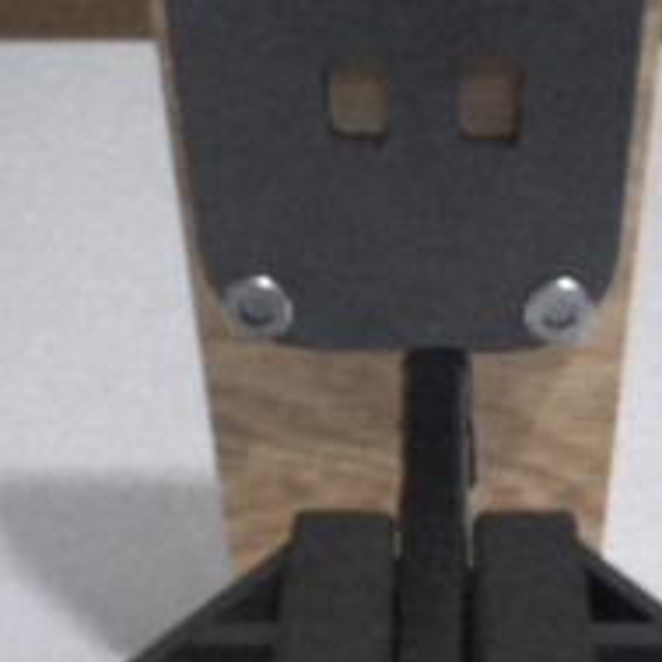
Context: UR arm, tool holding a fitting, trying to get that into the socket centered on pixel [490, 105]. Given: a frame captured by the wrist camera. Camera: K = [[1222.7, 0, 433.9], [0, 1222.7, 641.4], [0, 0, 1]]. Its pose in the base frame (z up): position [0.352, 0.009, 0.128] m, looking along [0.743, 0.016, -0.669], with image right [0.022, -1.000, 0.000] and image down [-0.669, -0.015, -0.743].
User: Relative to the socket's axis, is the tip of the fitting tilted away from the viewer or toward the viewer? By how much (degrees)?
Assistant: 7° toward
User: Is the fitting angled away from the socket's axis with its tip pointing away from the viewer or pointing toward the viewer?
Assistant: Toward
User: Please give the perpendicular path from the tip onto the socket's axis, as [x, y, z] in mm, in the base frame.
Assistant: [0.0, -3.9, 11.3]
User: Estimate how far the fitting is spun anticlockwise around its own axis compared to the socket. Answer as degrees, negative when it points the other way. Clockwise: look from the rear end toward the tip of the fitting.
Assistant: 3
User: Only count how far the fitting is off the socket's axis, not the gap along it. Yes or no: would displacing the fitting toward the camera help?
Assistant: Yes
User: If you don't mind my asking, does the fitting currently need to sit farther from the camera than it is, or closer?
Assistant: closer
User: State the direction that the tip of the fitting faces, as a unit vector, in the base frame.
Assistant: [0.99, 0.01, 0.12]
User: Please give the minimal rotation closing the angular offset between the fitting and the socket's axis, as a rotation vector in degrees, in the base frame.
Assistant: [0, 7, -1]
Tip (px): (438, 387)
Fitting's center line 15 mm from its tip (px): (436, 523)
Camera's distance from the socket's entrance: 11.6 cm
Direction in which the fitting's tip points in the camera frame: [0.01, -0.75, 0.66]
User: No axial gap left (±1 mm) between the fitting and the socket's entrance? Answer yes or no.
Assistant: No
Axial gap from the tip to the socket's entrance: 28 mm
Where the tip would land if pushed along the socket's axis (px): (444, 231)
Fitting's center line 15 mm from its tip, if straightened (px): (434, 503)
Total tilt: 7°
